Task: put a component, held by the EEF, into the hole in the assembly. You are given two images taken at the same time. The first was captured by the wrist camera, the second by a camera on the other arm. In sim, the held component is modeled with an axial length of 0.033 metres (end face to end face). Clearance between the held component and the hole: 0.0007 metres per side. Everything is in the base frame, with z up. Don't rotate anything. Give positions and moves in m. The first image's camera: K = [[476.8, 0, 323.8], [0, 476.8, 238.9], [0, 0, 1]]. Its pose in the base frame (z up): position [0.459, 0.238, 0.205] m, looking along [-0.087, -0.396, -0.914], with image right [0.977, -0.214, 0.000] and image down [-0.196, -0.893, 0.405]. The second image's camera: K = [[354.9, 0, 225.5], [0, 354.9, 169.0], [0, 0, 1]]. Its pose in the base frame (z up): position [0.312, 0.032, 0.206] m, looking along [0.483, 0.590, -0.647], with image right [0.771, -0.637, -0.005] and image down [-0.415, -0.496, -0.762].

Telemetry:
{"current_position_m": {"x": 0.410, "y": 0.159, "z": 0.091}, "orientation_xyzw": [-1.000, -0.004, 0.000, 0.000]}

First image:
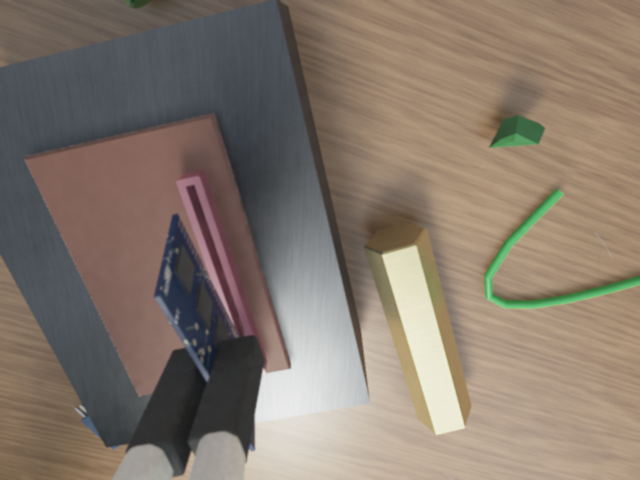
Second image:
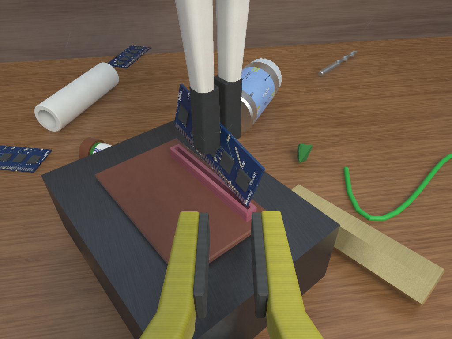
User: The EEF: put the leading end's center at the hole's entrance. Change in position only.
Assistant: {"x": 0.000, "y": 0.000, "z": -0.010}
